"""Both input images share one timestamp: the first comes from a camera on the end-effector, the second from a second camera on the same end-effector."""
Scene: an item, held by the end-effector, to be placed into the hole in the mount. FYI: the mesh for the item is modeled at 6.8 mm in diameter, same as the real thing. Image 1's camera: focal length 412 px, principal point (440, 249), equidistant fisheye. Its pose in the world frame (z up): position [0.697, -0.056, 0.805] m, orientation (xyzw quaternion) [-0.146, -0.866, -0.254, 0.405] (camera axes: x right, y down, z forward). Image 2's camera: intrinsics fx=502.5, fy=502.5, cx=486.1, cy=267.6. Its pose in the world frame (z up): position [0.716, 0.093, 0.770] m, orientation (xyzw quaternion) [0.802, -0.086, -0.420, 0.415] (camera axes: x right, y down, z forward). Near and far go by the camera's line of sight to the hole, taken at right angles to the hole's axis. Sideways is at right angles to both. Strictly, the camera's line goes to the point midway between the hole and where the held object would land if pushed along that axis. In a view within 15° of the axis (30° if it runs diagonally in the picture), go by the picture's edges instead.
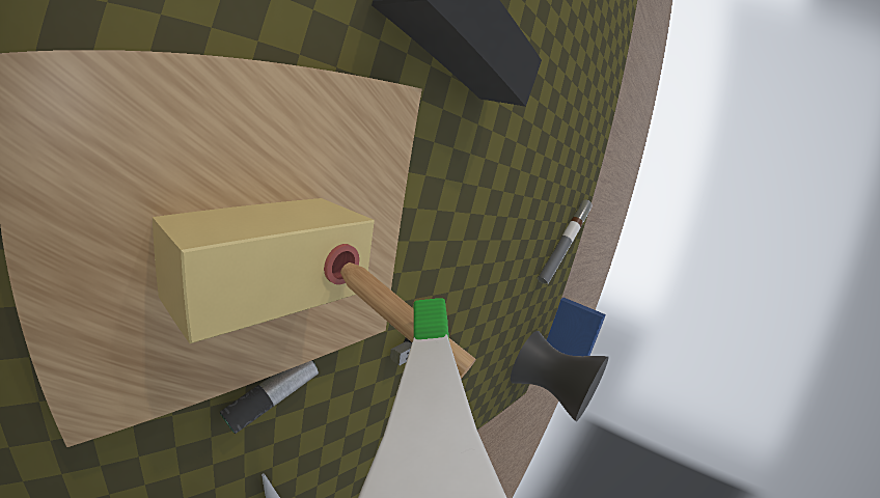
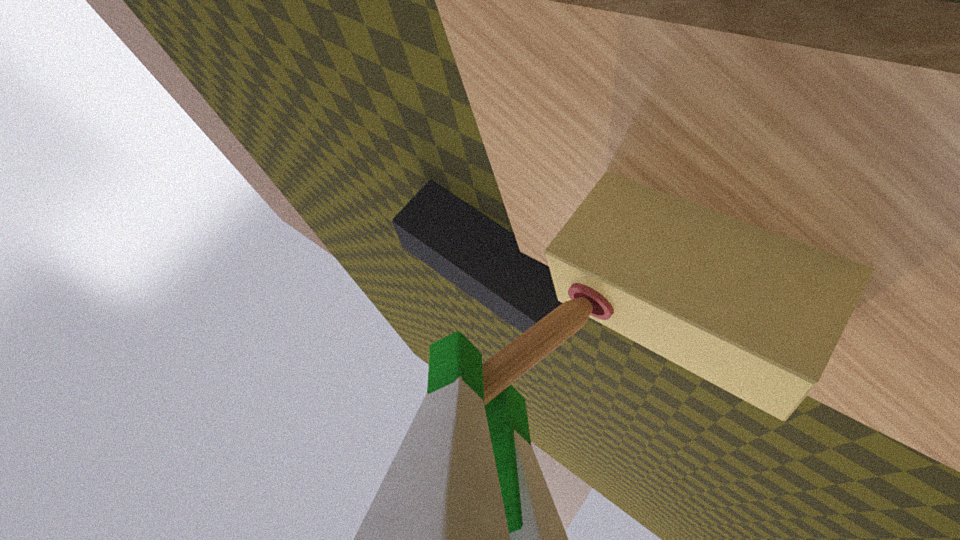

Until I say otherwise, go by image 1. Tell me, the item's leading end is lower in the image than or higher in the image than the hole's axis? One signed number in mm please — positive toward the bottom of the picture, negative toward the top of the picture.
0.5

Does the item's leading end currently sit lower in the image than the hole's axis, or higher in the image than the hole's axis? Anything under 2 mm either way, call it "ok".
ok

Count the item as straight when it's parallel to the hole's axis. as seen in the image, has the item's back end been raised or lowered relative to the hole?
it's been lowered.

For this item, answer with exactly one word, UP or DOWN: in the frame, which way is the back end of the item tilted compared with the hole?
DOWN

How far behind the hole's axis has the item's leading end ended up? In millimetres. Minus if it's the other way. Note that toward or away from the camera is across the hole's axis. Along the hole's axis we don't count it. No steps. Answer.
0.6

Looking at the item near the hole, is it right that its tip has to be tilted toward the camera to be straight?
No

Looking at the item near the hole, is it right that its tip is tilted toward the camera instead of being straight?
Yes
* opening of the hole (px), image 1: (343, 265)
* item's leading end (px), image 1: (346, 268)
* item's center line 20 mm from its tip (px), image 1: (399, 314)
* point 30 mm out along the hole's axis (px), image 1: (427, 310)
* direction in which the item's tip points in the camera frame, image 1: [-0.76, -0.57, 0.31]
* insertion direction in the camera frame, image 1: [-0.78, -0.32, 0.54]
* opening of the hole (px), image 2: (588, 304)
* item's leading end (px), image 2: (585, 304)
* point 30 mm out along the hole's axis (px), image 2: (512, 411)
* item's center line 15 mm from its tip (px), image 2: (539, 340)
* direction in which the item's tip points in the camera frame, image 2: [0.75, -0.47, 0.47]
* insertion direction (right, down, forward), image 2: [0.60, -0.74, 0.30]
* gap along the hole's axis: 0.8 mm
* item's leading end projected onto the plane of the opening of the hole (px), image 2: (587, 302)
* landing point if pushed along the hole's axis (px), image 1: (344, 267)
